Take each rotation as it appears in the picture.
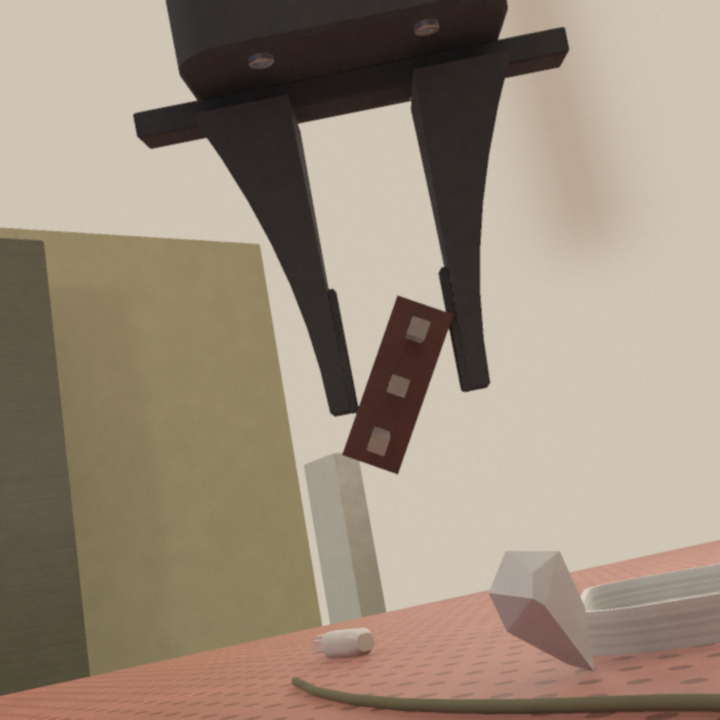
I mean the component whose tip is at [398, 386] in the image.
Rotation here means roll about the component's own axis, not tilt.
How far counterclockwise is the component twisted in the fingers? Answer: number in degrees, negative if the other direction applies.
-30
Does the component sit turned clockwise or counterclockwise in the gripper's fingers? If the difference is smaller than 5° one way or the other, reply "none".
clockwise
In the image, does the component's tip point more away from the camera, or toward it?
toward
